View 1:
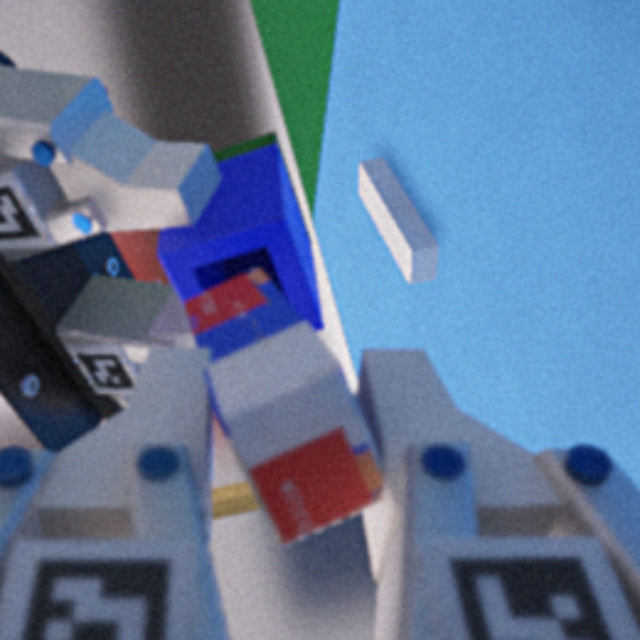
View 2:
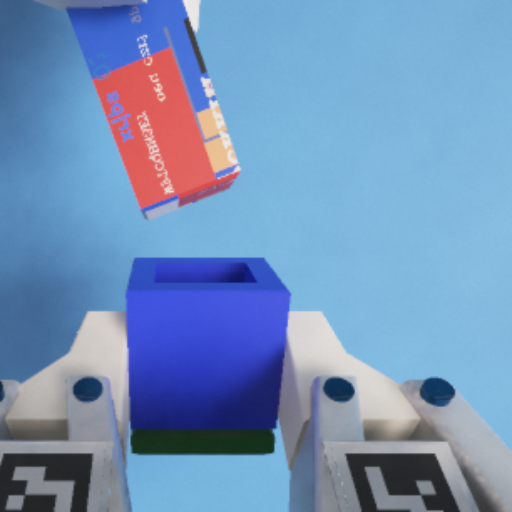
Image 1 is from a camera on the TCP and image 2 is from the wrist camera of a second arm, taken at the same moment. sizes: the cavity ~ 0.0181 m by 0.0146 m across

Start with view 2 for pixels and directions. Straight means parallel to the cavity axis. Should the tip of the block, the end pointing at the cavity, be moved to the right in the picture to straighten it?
No
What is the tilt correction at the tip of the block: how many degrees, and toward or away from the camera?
14.5° away from the camera
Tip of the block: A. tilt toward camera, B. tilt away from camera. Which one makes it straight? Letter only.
B
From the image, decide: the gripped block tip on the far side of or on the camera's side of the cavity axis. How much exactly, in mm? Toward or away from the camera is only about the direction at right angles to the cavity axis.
0 mm
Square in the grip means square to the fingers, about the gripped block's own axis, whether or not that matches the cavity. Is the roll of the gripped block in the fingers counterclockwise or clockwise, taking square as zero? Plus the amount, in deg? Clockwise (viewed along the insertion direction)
counterclockwise, 23.4°
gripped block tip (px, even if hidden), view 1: [240, 329]
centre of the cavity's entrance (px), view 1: [245, 294]
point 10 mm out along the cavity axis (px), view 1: [246, 328]
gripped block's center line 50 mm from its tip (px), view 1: [302, 446]
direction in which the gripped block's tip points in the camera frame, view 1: [-0.13, -0.33, 0.94]
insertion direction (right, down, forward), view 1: [-0.01, -0.70, 0.72]
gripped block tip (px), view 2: [189, 199]
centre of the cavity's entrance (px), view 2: [203, 271]
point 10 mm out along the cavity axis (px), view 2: [205, 217]
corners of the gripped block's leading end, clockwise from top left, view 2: [145, 211], [237, 175], [228, 189], [148, 220]
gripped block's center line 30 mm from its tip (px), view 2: [129, 29]
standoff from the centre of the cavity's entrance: 13 mm
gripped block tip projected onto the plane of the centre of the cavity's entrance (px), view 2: [188, 272]
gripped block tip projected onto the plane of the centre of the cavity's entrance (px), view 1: [239, 283]
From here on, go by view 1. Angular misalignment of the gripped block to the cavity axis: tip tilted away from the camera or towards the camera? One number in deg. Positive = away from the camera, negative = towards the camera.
24.7
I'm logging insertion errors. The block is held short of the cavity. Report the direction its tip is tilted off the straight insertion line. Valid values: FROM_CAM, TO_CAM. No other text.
FROM_CAM
